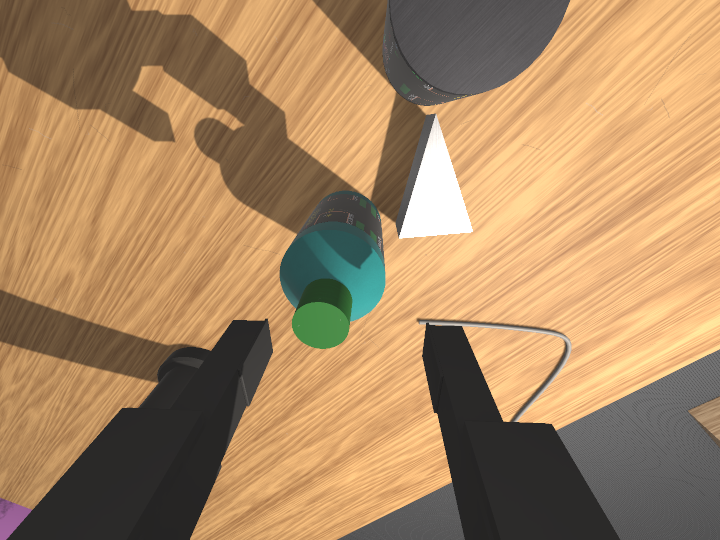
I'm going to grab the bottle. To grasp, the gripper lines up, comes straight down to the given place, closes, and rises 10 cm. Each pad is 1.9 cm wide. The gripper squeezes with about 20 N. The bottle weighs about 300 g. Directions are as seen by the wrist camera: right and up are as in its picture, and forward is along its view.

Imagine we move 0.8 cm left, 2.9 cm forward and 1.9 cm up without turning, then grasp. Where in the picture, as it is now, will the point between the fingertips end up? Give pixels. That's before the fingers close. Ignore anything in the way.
(333, 291)

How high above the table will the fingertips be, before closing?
13.2 cm

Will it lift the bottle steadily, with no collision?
Yes

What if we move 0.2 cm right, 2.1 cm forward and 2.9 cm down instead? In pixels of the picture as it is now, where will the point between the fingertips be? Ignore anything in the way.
(352, 384)

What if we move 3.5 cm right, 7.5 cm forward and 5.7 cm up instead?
(402, 231)

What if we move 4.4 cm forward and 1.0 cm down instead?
(350, 336)

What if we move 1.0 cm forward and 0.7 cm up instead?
(347, 317)
